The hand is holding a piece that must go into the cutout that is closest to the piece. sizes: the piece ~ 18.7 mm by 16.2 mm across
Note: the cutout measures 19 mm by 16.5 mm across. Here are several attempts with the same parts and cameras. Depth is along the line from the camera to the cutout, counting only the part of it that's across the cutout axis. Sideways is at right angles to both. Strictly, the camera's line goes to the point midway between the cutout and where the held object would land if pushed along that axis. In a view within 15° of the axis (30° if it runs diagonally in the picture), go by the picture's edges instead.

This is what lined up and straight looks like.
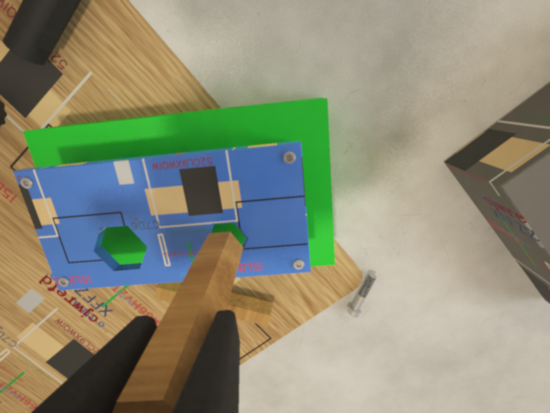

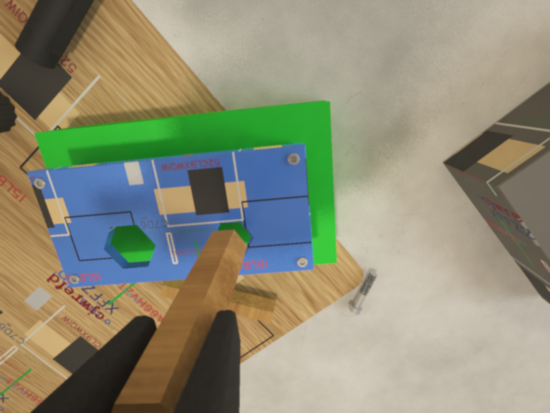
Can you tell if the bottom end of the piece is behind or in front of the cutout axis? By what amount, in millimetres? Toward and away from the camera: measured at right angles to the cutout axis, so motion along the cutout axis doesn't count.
in front, 2 mm

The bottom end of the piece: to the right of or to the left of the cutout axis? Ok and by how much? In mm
left, 1 mm

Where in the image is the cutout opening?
(232, 238)

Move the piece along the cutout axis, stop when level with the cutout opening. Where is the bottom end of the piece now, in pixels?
(231, 234)

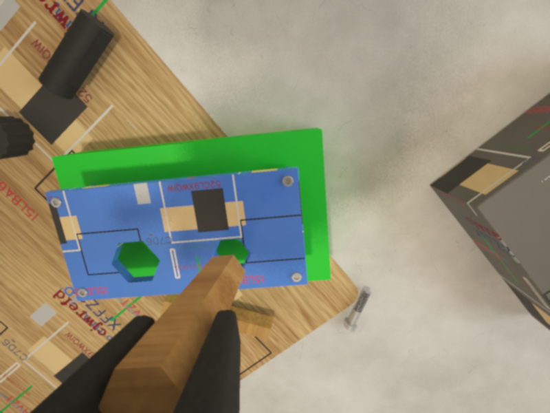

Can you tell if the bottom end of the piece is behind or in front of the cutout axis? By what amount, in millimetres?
in front, 2 mm

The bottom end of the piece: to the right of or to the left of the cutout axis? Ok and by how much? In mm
right, 1 mm

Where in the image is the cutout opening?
(231, 254)

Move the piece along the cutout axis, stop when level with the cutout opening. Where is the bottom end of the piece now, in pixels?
(233, 252)

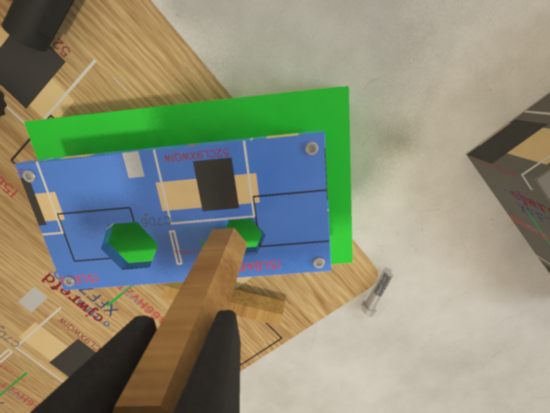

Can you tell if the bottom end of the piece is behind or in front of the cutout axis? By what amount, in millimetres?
behind, 5 mm

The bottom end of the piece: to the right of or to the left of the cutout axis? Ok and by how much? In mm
left, 5 mm

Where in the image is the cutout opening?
(241, 237)

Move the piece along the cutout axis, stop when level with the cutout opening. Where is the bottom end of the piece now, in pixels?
(227, 243)

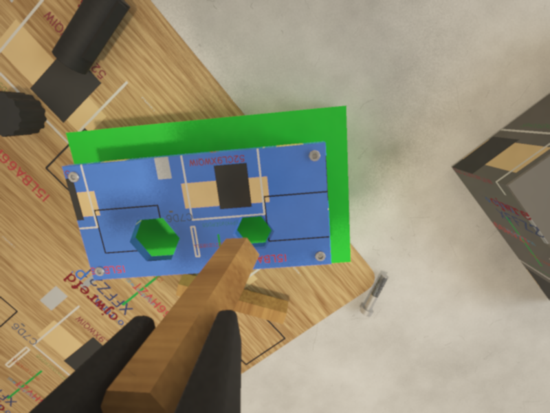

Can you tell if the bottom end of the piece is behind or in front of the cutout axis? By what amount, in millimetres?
behind, 3 mm

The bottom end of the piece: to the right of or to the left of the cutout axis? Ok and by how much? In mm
left, 3 mm

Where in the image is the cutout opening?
(253, 232)

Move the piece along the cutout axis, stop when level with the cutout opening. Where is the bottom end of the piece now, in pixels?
(245, 236)

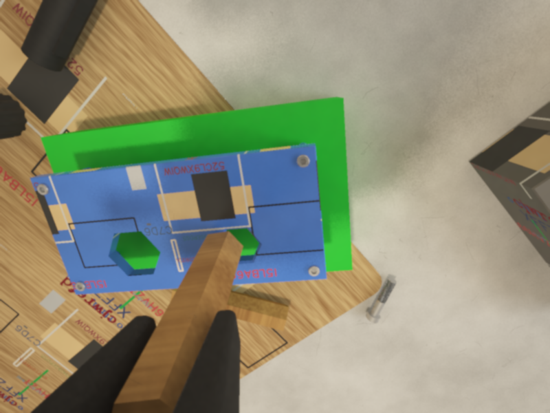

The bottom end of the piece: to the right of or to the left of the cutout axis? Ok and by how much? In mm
left, 6 mm

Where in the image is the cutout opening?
(239, 246)

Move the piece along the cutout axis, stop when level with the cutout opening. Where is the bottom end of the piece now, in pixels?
(225, 243)

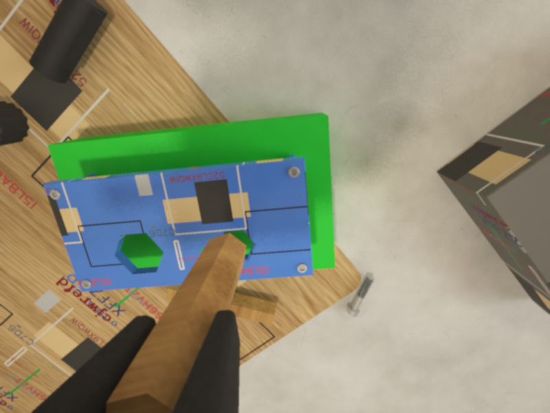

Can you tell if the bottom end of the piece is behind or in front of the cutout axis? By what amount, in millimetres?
in front, 7 mm

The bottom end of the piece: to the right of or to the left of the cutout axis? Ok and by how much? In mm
left, 3 mm

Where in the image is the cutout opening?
(235, 246)

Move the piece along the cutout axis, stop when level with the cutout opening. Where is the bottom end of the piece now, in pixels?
(234, 232)
